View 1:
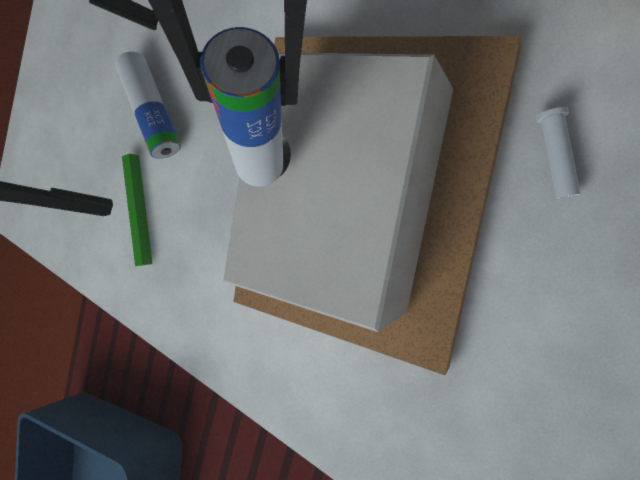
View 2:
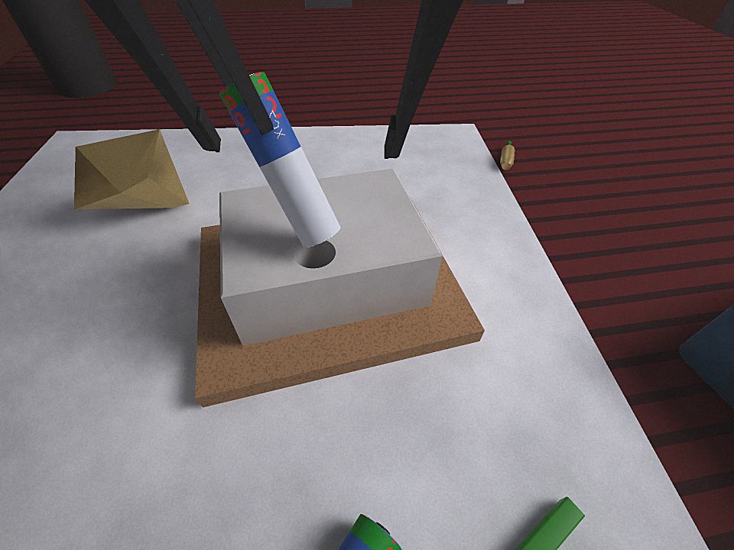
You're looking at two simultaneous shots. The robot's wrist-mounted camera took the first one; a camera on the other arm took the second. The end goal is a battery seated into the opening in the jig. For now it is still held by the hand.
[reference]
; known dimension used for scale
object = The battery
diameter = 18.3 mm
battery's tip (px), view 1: (259, 164)
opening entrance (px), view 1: (270, 156)
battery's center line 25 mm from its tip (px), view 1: (254, 135)
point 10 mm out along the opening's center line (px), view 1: (256, 152)
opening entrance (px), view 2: (314, 252)
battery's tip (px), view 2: (321, 236)
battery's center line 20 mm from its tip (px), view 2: (300, 195)
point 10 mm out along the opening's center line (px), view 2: (312, 236)
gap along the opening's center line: 0.8 cm
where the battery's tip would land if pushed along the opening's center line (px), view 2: (323, 249)
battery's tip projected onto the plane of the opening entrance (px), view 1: (271, 166)
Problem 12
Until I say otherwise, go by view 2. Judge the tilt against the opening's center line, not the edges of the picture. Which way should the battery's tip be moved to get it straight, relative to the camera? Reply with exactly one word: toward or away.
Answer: away
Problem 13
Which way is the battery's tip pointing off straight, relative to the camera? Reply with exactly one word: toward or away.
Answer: toward
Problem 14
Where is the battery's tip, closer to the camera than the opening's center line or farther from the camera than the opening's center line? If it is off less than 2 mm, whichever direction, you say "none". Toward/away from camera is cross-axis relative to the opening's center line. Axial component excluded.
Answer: none
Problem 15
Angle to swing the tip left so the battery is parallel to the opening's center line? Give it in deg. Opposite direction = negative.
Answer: 21
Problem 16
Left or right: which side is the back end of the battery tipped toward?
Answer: Left
